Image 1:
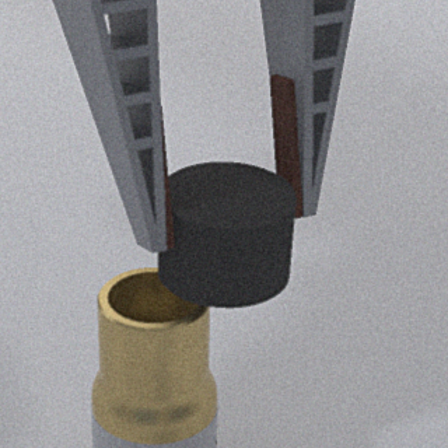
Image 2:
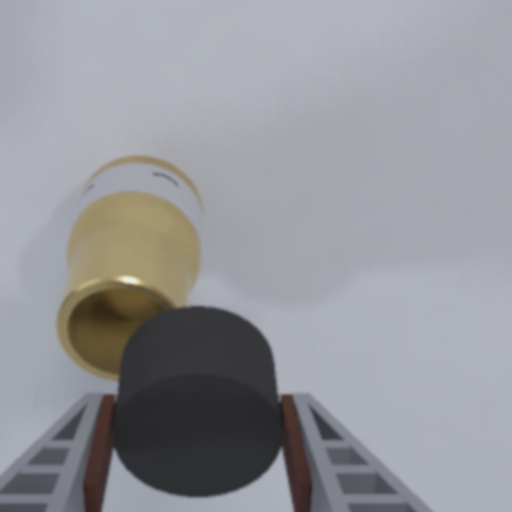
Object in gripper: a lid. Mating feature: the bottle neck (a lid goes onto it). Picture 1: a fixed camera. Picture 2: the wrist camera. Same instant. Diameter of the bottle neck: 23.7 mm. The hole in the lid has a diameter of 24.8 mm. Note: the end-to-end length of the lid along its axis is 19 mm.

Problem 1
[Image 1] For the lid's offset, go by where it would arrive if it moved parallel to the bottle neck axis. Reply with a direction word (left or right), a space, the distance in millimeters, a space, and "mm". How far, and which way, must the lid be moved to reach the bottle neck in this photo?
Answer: left 14 mm

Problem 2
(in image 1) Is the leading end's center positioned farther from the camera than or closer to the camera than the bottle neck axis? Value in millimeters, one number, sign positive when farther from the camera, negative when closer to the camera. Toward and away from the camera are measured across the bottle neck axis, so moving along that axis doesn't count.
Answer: 3

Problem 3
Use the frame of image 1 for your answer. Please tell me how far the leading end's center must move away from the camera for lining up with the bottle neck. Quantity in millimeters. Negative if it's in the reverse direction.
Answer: -3

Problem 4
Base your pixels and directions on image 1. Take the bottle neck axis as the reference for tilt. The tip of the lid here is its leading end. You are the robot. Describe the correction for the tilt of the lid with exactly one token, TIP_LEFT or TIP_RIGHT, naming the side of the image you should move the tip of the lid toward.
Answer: TIP_RIGHT
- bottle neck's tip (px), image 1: (153, 296)
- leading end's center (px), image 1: (223, 272)
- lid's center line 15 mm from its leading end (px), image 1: (227, 210)
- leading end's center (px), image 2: (197, 368)
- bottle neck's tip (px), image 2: (120, 333)
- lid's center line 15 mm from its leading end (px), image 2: (197, 424)
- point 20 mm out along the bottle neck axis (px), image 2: (107, 406)
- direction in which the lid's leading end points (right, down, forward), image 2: [0.00, -0.65, 0.76]
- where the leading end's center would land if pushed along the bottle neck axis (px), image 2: (198, 353)
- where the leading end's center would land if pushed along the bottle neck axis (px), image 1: (223, 289)

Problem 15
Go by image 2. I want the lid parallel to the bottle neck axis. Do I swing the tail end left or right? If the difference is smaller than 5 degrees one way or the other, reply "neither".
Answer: neither

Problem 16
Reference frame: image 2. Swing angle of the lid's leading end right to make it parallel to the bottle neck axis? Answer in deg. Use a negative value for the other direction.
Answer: 2
